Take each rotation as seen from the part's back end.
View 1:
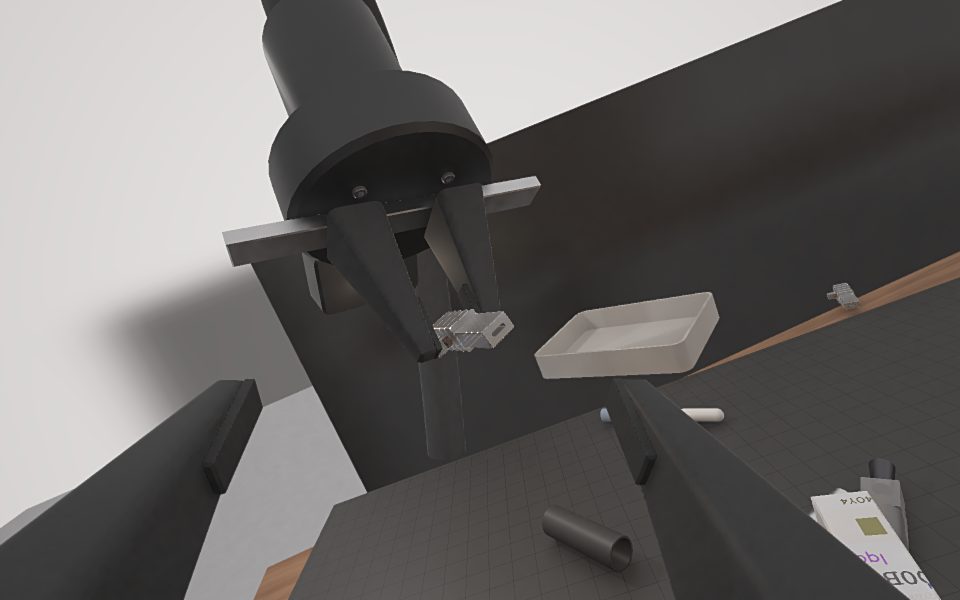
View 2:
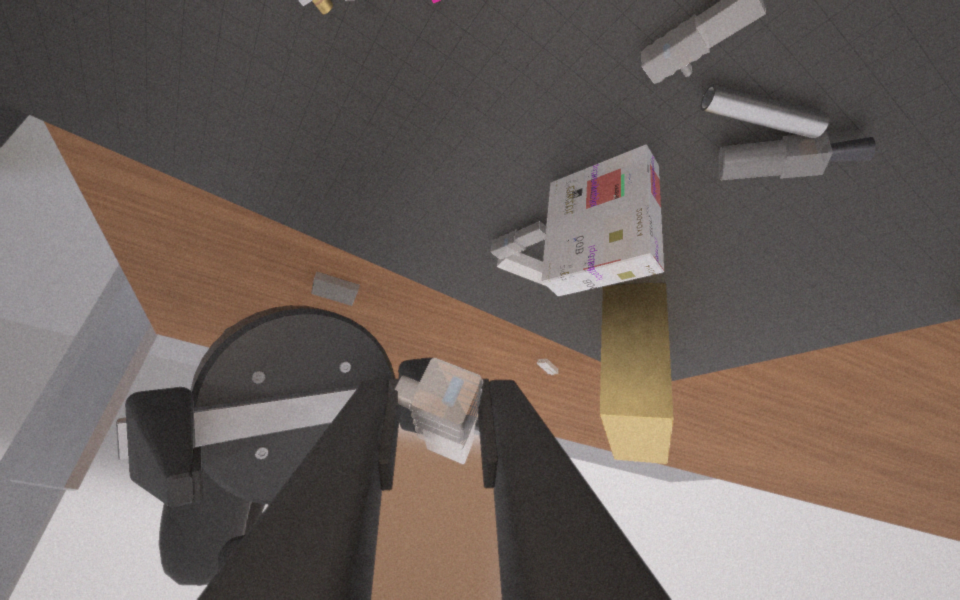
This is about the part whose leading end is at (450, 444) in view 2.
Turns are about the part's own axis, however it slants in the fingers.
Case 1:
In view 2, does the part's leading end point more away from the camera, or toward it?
Away

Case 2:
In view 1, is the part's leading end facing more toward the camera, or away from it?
Toward

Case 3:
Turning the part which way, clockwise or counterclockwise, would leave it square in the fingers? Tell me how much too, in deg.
24° counterclockwise
